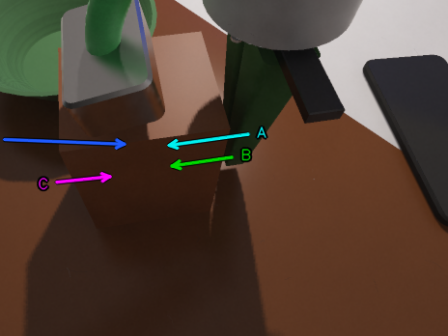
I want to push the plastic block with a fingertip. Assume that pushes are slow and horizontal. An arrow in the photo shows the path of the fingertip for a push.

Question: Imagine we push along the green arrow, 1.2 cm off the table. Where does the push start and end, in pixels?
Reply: From [231, 157] to [172, 165]

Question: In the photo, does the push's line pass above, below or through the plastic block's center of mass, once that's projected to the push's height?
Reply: Through it

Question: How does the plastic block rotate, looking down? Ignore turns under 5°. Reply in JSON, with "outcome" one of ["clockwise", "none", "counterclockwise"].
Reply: {"outcome": "none"}
